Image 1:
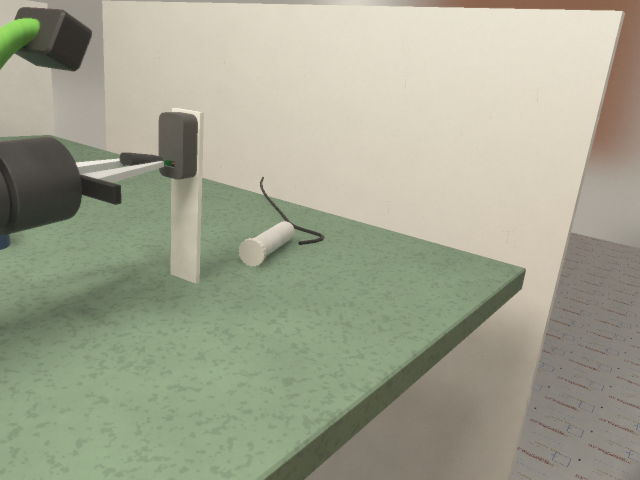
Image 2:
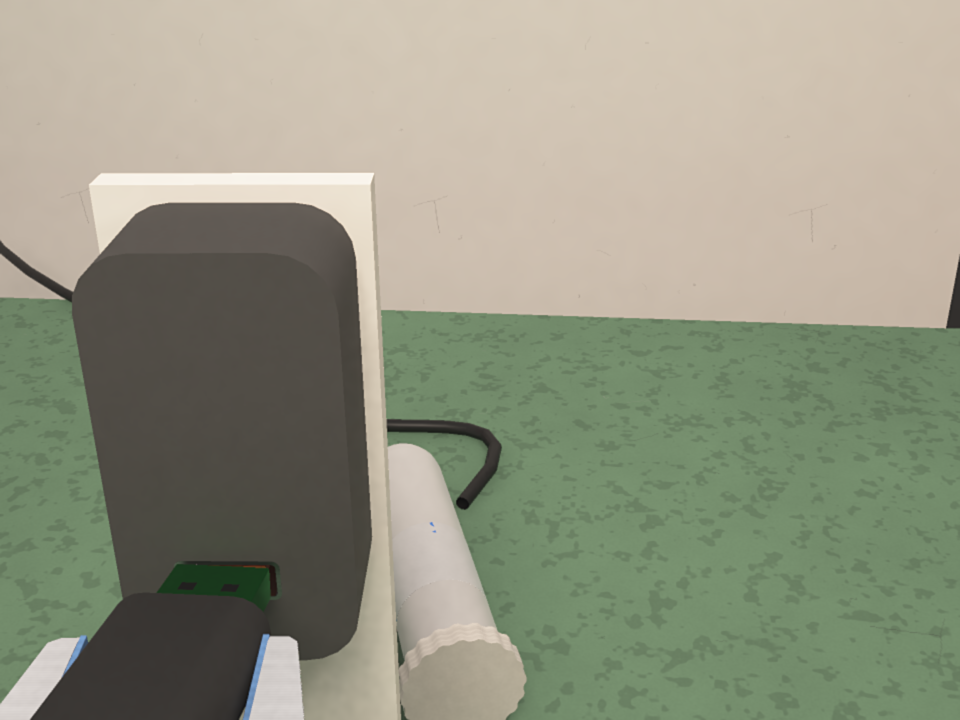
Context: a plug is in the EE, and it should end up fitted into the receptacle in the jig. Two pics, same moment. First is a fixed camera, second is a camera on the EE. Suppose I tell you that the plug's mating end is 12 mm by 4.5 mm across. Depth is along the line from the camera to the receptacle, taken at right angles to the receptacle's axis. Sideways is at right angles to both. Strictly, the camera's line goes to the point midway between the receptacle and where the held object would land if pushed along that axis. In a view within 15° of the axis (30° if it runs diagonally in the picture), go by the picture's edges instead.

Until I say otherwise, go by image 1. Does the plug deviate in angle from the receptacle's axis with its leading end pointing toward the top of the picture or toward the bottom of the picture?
down
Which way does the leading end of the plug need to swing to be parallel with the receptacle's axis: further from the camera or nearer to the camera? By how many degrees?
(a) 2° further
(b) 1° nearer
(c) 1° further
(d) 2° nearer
a
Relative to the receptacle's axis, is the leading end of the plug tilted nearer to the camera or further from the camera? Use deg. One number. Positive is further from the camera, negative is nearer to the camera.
-2
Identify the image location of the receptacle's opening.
[169, 163]
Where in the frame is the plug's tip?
[168, 162]
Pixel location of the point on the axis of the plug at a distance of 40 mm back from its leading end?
[130, 159]
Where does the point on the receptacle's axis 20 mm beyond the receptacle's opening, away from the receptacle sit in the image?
[152, 165]
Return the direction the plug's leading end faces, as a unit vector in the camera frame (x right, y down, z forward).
[0.56, -0.05, 0.82]
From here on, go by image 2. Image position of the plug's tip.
[223, 580]
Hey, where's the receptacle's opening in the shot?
[228, 580]
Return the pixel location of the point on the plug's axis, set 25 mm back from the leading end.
[153, 695]
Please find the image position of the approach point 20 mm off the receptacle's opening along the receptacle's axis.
[190, 689]
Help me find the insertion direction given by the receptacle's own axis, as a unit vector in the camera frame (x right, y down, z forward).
[0.02, -0.44, 0.90]
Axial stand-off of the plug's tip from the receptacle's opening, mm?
1.7 mm
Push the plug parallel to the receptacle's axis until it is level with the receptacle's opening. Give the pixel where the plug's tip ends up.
[226, 572]
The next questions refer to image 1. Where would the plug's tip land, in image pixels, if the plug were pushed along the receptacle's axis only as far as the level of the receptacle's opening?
[169, 162]
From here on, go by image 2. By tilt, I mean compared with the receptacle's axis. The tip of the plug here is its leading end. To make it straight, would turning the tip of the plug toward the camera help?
Yes
